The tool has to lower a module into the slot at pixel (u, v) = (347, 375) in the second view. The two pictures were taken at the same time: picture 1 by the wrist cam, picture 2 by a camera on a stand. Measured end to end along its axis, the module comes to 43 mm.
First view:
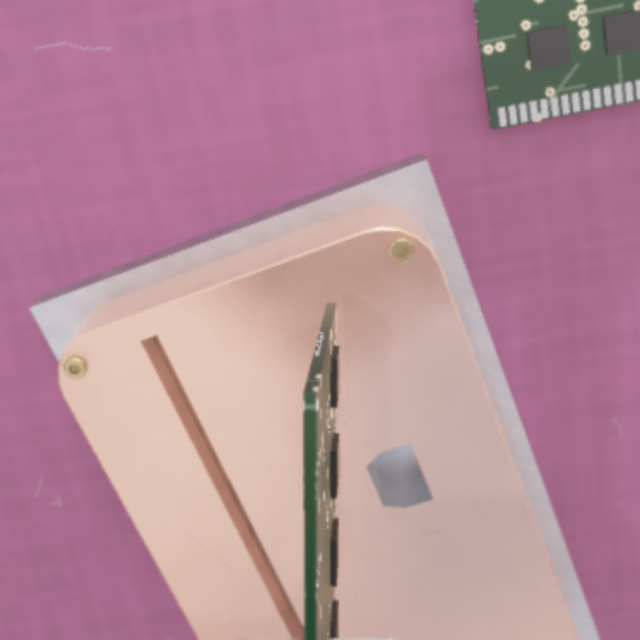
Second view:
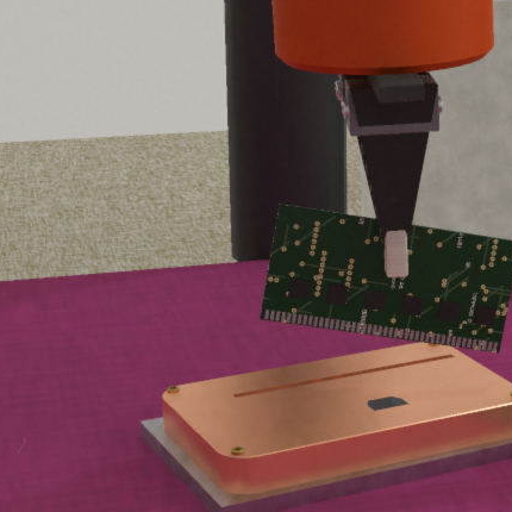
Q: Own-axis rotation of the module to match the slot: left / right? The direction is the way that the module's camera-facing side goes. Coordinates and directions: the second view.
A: right

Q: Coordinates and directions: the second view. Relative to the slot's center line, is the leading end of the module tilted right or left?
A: left

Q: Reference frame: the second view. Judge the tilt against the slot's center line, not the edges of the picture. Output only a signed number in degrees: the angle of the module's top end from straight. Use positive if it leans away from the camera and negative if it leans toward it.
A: 5

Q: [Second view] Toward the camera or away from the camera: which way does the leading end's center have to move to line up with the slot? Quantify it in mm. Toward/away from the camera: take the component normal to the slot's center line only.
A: 16 mm away

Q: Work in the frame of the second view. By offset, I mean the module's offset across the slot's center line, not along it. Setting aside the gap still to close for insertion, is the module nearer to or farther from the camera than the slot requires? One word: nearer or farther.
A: nearer

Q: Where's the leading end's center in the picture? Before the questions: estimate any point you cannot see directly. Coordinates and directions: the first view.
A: (331, 557)

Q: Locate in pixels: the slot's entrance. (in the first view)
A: (245, 528)

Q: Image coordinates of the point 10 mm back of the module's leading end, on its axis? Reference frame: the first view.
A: (327, 592)

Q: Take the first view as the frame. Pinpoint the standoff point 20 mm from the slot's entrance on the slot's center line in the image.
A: (235, 605)

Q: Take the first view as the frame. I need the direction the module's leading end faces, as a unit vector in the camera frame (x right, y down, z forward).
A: [0.08, -0.12, 0.99]

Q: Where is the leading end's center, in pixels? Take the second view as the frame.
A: (381, 336)

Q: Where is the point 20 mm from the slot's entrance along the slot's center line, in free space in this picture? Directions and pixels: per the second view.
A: (346, 325)

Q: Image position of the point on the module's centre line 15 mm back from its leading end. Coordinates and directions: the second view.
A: (388, 297)

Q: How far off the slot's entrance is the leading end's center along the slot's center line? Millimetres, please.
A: 21 mm

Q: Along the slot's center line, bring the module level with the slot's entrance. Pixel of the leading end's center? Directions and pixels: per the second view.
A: (381, 389)

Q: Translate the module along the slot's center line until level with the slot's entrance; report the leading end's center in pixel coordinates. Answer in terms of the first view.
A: (329, 480)
